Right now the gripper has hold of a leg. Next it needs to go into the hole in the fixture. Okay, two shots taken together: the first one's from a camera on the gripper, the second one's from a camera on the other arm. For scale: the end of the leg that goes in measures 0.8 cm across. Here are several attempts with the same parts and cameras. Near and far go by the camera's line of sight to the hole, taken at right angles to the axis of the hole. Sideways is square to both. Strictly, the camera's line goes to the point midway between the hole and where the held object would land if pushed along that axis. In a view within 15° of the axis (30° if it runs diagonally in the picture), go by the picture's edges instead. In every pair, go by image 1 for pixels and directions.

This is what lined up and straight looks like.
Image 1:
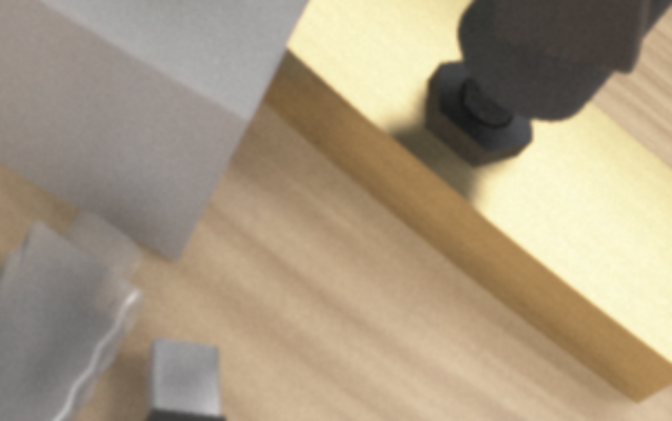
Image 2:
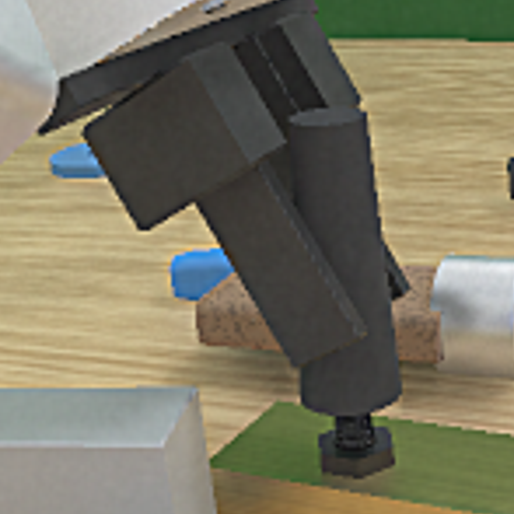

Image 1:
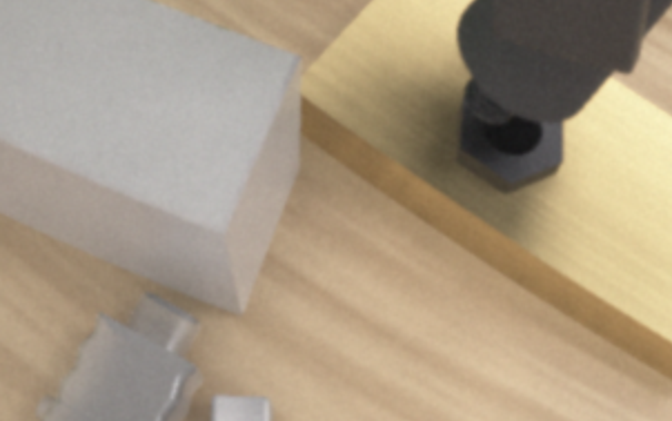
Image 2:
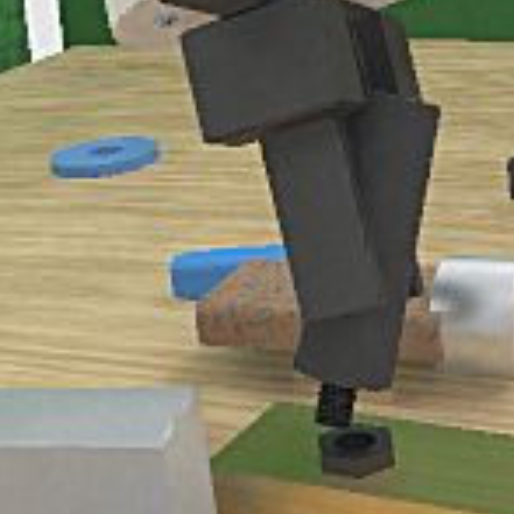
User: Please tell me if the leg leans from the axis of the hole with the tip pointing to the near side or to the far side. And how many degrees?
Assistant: 14° to the near side
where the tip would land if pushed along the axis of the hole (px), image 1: (482, 113)

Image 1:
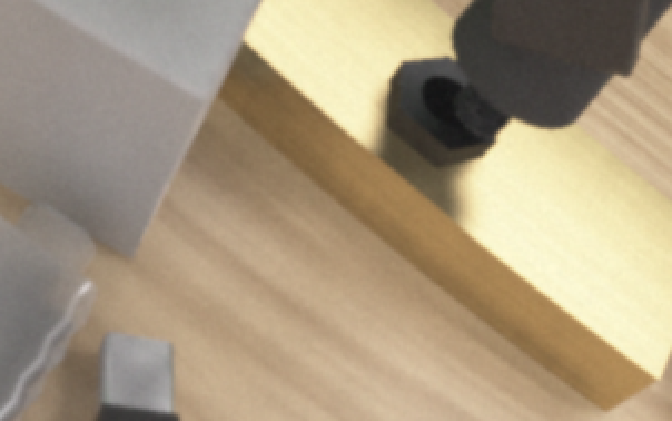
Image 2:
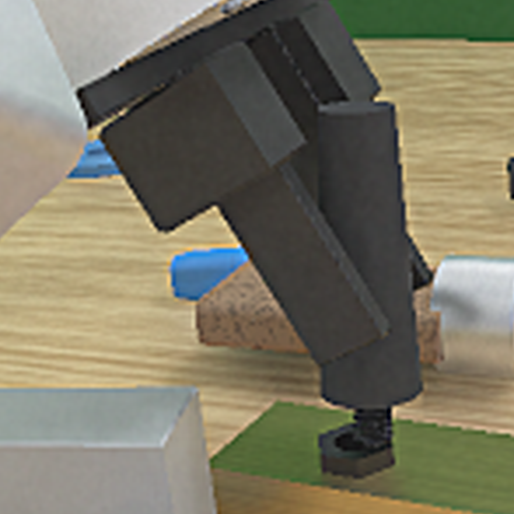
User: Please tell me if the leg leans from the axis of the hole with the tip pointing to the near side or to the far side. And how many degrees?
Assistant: 3° to the near side
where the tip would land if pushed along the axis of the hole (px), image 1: (474, 120)
